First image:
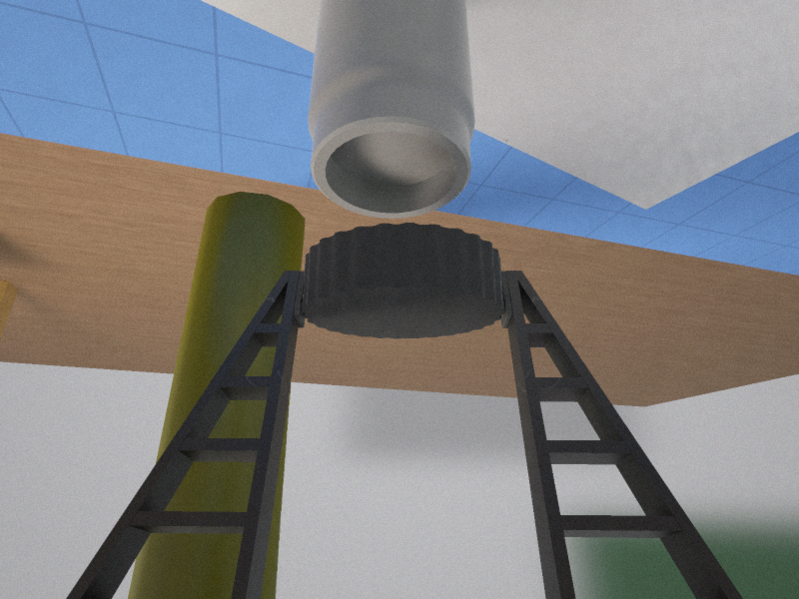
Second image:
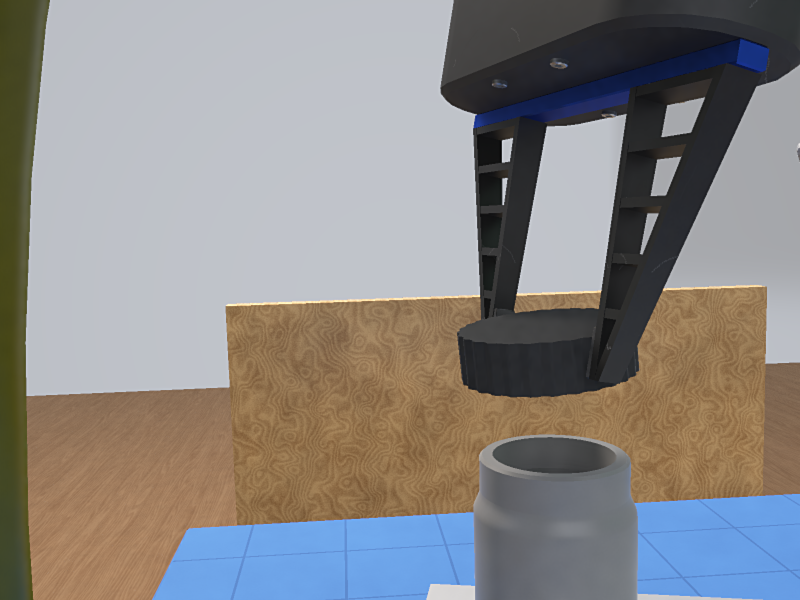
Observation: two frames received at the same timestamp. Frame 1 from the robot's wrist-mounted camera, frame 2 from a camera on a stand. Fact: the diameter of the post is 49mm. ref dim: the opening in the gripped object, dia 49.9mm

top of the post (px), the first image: [390, 177]
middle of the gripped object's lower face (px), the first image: [402, 265]
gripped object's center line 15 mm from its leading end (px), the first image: [402, 315]
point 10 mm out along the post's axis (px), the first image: [390, 204]
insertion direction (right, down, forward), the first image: [0.01, -0.92, 0.40]
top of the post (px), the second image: [553, 454]
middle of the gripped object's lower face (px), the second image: [548, 372]
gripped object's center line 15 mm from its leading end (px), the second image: [544, 326]
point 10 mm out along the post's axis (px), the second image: [553, 424]
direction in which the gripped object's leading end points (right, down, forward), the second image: [0.11, 0.98, 0.15]
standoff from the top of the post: 28.2 mm
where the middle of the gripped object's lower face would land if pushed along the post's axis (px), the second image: [549, 458]
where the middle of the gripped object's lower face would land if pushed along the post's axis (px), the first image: [402, 184]
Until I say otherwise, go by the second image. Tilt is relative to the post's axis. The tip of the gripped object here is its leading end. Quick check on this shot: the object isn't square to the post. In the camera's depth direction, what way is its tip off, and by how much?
Away from the camera, 3°
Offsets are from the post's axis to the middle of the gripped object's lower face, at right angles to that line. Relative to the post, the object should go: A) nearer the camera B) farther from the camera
B
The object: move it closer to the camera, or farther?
Farther
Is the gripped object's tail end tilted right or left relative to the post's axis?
left
